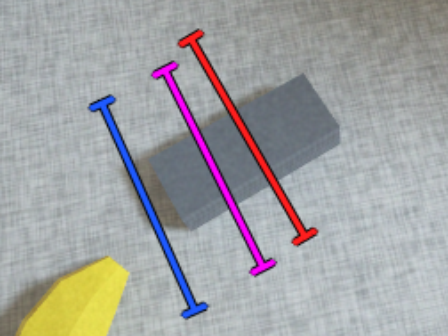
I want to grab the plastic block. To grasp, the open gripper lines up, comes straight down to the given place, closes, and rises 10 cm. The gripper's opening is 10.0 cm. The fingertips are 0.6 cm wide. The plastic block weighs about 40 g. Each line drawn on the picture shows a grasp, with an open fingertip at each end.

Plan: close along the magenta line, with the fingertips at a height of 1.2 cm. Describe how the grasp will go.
It's held firmly, and lifts cleanly.
